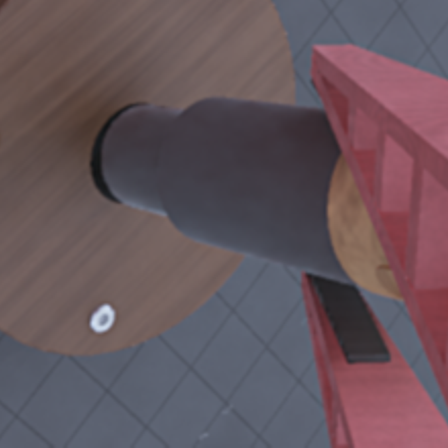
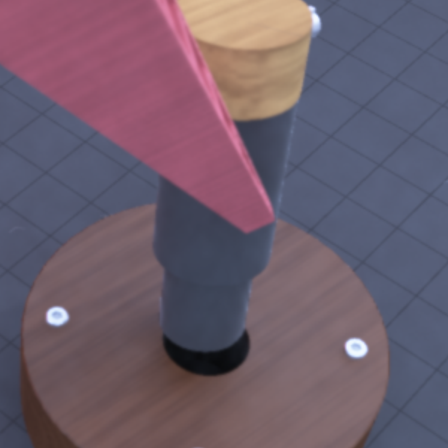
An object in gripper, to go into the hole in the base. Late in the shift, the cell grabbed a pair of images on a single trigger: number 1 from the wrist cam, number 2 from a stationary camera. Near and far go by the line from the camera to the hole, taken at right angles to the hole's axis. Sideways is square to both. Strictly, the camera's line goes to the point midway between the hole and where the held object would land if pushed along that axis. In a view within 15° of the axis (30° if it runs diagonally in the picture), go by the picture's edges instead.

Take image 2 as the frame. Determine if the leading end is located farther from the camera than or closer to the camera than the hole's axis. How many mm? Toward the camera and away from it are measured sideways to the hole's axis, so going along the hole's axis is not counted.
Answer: farther, 0.8 mm

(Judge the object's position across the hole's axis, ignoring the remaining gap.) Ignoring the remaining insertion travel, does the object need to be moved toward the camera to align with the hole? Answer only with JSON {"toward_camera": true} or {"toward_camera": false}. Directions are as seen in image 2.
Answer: {"toward_camera": true}

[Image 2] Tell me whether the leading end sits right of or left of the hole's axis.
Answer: left

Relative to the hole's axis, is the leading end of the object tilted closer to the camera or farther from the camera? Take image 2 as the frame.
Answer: closer
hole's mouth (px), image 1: (133, 153)
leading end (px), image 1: (141, 155)
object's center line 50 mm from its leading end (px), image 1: (343, 194)
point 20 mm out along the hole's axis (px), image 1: (201, 188)
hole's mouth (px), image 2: (206, 340)
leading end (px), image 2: (201, 323)
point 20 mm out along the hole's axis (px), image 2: (218, 282)
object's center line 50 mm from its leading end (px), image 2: (227, 126)
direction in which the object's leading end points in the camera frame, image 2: [0.00, 0.73, 0.69]
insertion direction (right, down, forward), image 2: [-0.01, 0.58, 0.82]
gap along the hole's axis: 4.5 mm
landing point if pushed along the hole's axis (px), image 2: (198, 336)
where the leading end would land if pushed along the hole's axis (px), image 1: (127, 148)

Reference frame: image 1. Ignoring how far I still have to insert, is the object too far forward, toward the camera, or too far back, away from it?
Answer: It's too far forward.

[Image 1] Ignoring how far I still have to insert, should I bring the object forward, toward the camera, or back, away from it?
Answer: I should bring it back.
